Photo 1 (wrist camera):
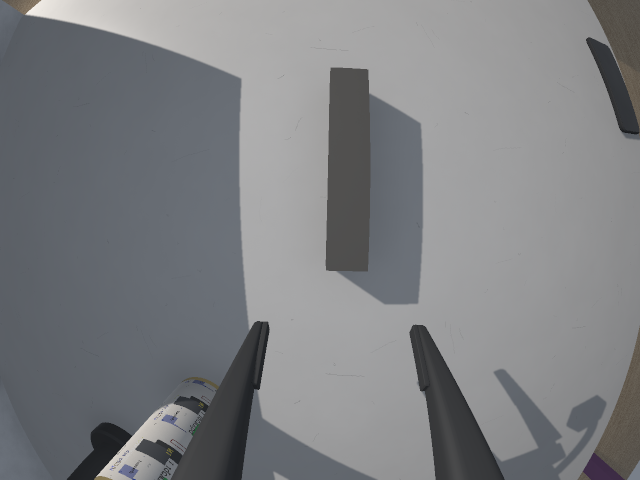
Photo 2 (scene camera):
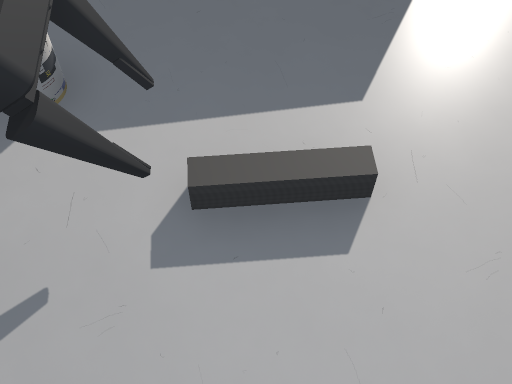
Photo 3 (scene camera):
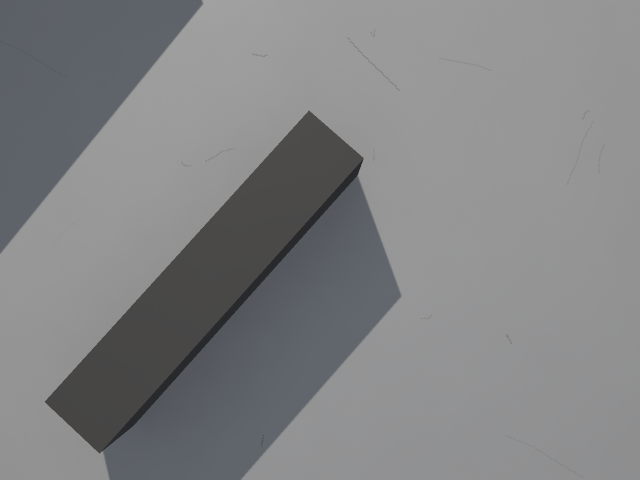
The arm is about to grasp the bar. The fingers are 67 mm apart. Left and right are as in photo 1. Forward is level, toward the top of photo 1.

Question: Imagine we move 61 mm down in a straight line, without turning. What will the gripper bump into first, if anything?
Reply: Nothing
